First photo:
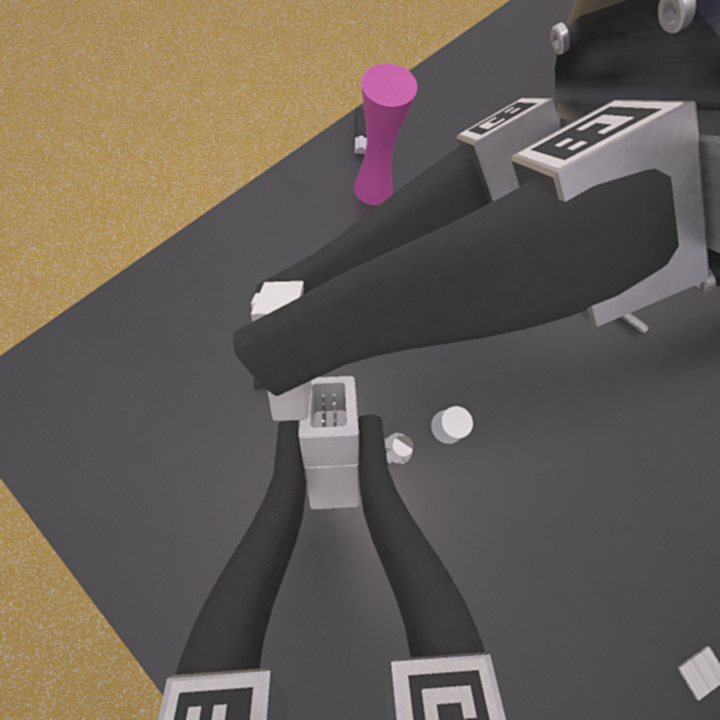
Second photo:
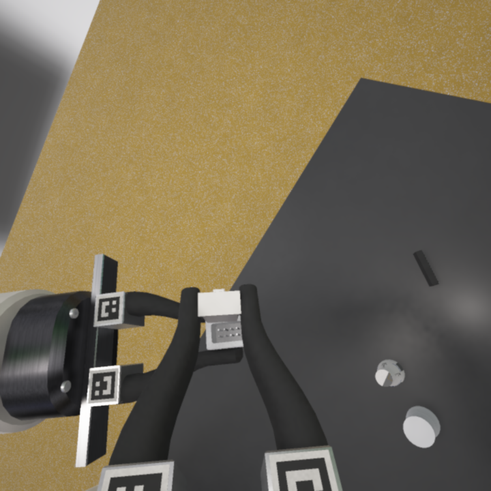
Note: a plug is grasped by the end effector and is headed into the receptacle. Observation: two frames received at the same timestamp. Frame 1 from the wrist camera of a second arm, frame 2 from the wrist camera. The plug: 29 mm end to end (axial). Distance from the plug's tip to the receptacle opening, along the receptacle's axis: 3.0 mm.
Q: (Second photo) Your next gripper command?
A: Swing the plug's back end 9 deg left, pivoting on its leading end. Move the plug 2 mm right and 9 mm down in the image. Then push it straight in.
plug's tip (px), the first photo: x=293, y=401
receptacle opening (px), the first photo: x=328, y=403
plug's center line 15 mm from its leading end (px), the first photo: x=286, y=351
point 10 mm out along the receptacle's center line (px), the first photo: x=326, y=376
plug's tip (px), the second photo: x=221, y=313
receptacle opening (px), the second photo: x=227, y=331
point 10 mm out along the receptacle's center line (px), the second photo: x=223, y=330
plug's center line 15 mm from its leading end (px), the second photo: x=220, y=308
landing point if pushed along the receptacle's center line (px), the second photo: x=223, y=313
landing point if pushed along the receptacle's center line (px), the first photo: x=294, y=409

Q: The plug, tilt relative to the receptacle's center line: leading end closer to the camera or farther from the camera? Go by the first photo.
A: closer

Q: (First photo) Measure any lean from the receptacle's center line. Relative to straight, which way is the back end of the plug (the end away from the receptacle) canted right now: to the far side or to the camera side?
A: Far side
